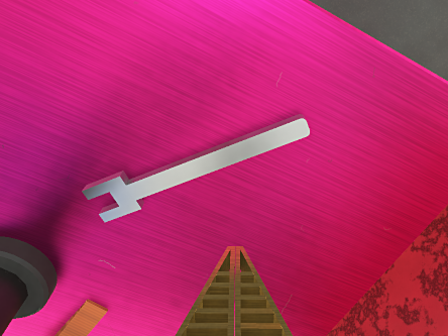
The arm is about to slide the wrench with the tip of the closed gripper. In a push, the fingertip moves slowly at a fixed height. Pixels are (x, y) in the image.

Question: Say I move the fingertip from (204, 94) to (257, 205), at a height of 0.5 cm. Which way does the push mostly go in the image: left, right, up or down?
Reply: down

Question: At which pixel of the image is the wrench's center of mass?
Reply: (185, 169)

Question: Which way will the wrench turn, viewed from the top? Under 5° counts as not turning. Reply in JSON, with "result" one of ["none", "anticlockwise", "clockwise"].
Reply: {"result": "clockwise"}
